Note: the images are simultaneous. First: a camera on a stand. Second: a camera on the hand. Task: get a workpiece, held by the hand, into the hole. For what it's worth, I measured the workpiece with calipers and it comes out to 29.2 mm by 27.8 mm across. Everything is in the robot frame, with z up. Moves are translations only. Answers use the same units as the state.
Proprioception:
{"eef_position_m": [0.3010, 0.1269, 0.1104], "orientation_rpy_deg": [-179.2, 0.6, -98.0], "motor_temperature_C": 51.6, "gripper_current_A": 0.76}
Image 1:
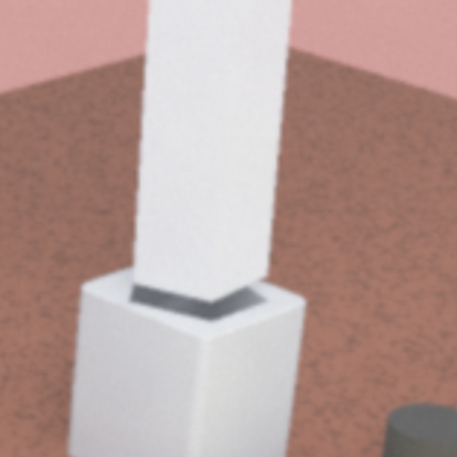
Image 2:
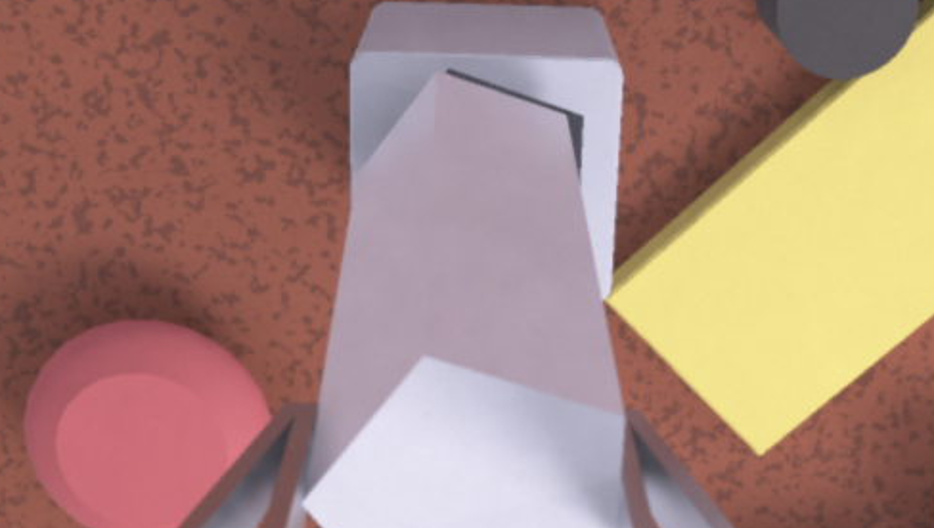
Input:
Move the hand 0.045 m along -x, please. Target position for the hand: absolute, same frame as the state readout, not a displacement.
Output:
[0.2560, 0.1269, 0.1104]
